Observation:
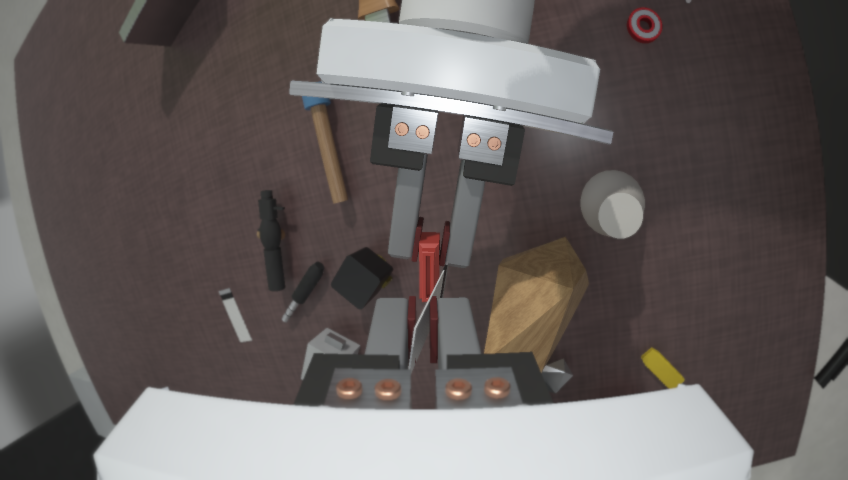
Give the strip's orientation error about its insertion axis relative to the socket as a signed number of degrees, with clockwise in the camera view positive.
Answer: 8°
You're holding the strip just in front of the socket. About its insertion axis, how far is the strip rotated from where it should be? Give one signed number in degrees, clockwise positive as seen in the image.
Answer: +8°
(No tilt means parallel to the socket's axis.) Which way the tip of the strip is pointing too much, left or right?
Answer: It points too much to the right.
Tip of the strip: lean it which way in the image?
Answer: Left
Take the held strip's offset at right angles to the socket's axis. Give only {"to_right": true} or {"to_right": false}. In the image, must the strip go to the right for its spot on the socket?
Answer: {"to_right": false}
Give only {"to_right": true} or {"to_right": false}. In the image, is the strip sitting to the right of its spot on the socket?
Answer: {"to_right": true}
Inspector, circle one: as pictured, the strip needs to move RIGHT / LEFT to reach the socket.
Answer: Left
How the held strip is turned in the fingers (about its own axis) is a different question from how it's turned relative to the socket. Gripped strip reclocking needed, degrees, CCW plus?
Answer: +8°
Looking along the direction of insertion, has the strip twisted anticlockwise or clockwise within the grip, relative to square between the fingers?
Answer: clockwise
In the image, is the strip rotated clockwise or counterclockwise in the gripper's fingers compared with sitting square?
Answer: clockwise
